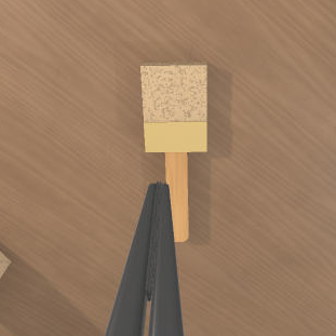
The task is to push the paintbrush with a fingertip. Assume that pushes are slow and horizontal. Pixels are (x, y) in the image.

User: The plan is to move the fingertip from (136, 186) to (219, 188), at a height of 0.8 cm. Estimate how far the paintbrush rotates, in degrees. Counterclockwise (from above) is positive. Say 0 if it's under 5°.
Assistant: 33
